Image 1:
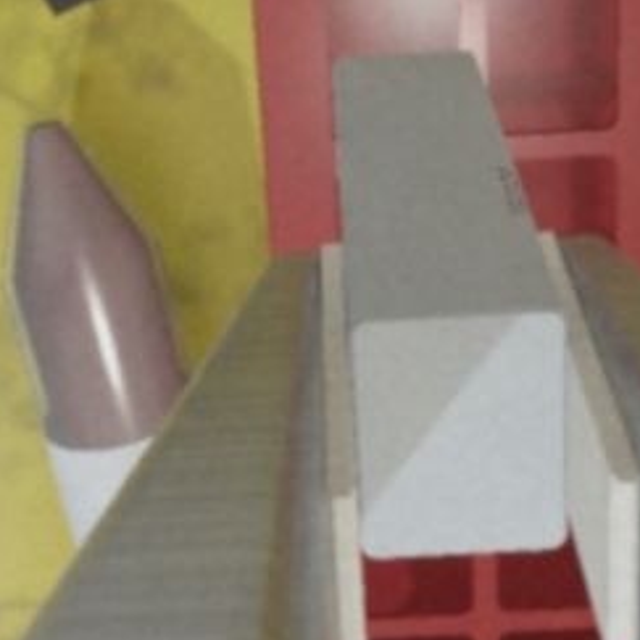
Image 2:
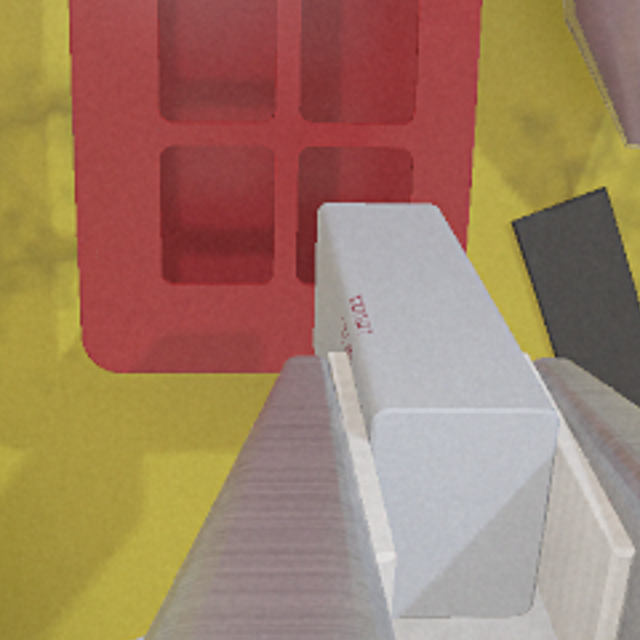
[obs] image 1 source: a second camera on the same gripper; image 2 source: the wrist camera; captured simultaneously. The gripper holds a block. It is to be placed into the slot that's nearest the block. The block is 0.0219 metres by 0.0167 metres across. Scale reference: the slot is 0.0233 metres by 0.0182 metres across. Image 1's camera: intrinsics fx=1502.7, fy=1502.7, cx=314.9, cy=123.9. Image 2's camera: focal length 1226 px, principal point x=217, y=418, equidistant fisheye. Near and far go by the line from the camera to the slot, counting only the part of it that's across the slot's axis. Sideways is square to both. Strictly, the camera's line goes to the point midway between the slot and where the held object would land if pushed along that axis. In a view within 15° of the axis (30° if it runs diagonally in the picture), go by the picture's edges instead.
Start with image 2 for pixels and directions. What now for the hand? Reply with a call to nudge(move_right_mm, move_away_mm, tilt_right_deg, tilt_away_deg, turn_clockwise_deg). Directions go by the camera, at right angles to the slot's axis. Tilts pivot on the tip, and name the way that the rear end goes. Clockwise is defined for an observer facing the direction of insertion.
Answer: nudge(0.0, 0.0, 0, 0, 0)

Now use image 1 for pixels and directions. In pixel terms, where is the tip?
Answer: x=407, y=140

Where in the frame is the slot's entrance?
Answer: x=393, y=62

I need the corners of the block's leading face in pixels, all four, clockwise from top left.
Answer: x=331, y=56, x=476, y=48, x=479, y=220, x=341, y=228

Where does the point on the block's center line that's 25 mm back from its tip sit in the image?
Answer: x=423, y=228

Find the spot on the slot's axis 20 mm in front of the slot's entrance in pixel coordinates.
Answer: x=402, y=112

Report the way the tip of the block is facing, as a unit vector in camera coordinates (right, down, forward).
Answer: [-0.01, -0.35, 0.94]

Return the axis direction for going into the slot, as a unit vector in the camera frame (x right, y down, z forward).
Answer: [-0.01, -0.35, 0.94]

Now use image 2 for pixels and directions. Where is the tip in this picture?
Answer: x=376, y=279

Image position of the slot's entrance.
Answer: x=353, y=217

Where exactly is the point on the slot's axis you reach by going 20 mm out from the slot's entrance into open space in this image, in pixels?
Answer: x=368, y=257

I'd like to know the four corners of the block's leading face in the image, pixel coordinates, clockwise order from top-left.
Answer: x=317, y=202, x=440, y=204, x=430, y=353, x=312, y=352

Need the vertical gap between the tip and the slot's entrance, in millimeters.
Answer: 29.6 mm

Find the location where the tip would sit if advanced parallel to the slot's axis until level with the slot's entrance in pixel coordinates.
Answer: x=353, y=217

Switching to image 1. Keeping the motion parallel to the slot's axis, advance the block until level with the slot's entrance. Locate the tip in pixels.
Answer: x=394, y=63
